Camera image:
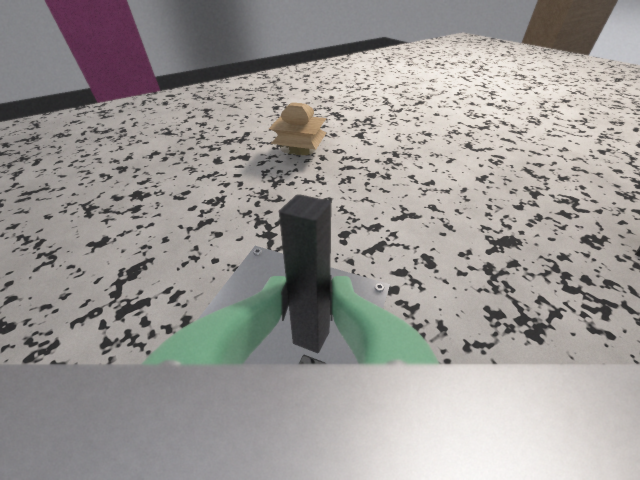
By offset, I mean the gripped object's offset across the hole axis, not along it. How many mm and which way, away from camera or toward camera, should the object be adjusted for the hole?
3.6 mm toward the camera.
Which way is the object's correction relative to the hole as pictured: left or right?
Left
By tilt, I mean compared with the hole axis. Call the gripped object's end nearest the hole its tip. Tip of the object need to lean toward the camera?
No
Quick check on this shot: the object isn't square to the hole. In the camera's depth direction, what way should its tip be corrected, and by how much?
Away from the camera, 8°
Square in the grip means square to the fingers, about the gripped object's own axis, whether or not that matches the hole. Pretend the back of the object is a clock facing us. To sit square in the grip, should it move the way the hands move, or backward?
It should move backward, 23°.
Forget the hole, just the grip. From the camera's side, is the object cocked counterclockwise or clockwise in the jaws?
clockwise
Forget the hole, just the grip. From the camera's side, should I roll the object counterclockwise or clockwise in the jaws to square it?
counterclockwise
